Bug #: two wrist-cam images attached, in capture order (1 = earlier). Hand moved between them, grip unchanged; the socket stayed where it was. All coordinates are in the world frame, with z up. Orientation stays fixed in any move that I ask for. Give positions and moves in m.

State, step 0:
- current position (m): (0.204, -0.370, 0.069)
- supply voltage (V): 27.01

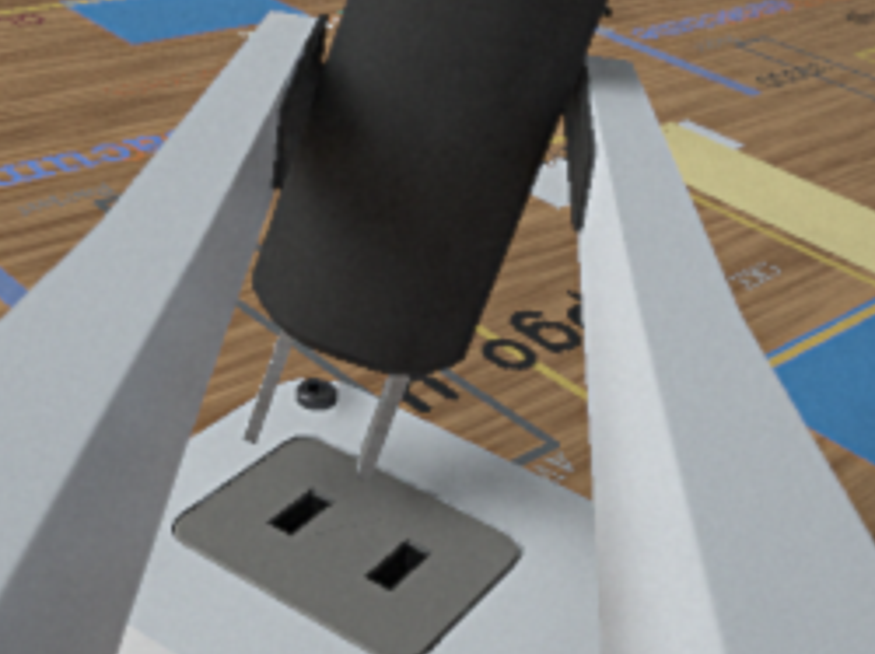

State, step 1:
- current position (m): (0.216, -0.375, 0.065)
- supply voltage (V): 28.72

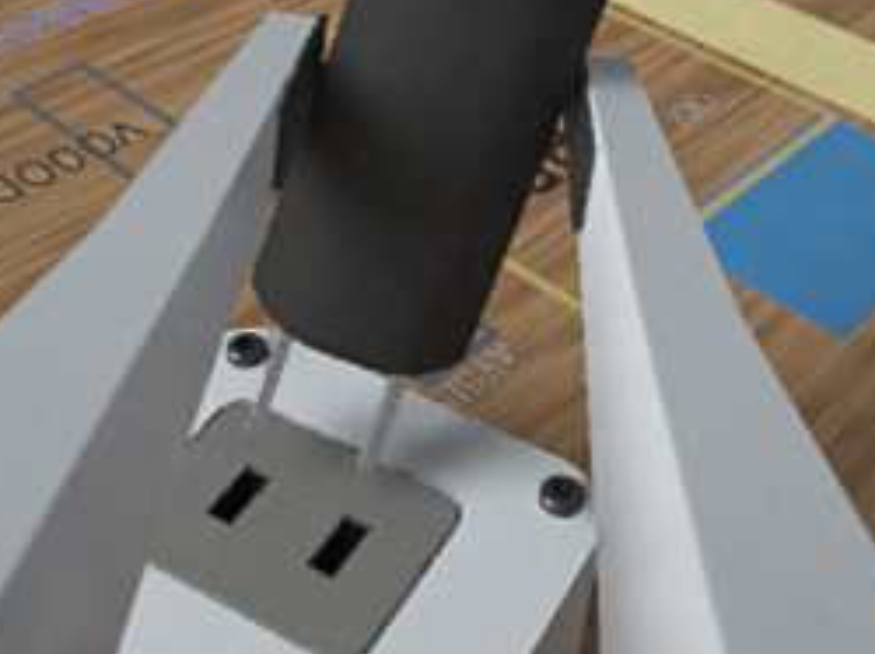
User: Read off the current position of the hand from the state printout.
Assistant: (0.216, -0.375, 0.065)

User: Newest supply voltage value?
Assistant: 28.72 V

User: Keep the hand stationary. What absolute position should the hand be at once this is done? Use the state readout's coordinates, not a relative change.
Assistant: (0.216, -0.375, 0.065)

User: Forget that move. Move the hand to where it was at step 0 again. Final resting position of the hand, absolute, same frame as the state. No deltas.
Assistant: (0.204, -0.370, 0.069)
